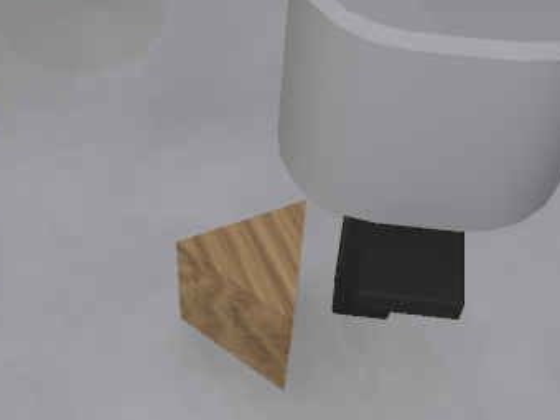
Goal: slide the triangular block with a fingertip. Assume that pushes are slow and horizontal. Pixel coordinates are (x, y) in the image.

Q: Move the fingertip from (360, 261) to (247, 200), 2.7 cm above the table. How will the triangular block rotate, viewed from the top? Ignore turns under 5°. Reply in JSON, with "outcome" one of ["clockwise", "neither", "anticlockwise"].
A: {"outcome": "anticlockwise"}
